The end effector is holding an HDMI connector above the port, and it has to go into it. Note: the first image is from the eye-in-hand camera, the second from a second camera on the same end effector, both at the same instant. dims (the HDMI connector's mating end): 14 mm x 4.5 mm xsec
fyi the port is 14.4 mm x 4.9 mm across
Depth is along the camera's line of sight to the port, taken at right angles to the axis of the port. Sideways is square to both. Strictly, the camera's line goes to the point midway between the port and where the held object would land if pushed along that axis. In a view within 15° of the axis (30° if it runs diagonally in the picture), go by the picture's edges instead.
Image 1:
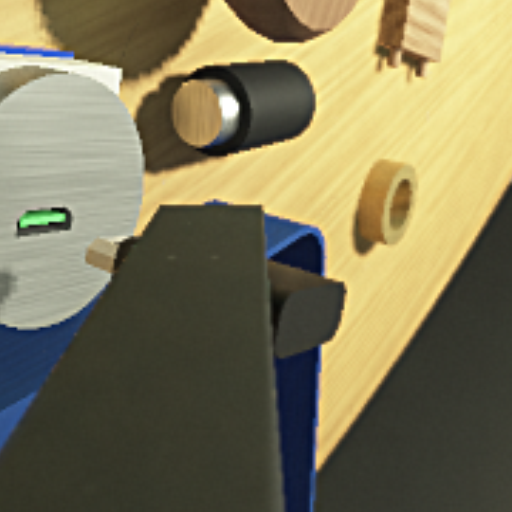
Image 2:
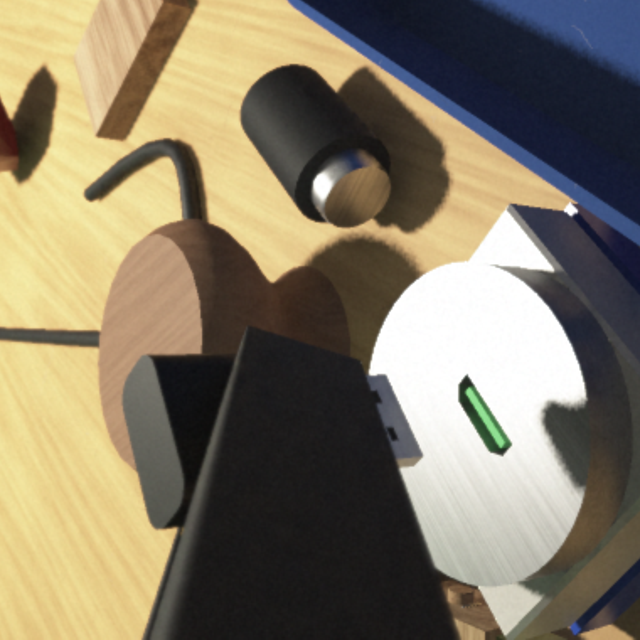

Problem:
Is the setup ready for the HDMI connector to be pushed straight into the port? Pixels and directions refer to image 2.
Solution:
Not yet. Twist the HDMI connector 6° counterclockwise, as seen from its back end. Then push it straight in.
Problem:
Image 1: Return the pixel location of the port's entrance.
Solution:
(45, 221)
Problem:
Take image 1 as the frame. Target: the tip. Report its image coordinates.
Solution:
(113, 248)
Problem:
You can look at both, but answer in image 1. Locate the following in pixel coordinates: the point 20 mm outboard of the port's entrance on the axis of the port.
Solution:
(121, 250)
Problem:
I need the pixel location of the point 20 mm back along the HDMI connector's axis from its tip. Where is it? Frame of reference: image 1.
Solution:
(202, 281)
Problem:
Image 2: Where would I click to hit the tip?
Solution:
(398, 422)
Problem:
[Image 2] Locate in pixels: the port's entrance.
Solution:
(481, 416)
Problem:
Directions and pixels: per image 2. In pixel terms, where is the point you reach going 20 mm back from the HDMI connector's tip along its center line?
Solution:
(288, 429)
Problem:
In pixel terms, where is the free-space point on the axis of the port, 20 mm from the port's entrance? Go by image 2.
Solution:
(388, 423)
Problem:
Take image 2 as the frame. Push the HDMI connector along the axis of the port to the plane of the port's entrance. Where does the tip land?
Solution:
(481, 416)
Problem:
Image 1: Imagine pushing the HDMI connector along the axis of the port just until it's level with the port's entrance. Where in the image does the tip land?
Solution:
(45, 221)
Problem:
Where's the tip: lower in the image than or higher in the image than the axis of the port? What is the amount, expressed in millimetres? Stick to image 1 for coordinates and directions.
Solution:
0 mm
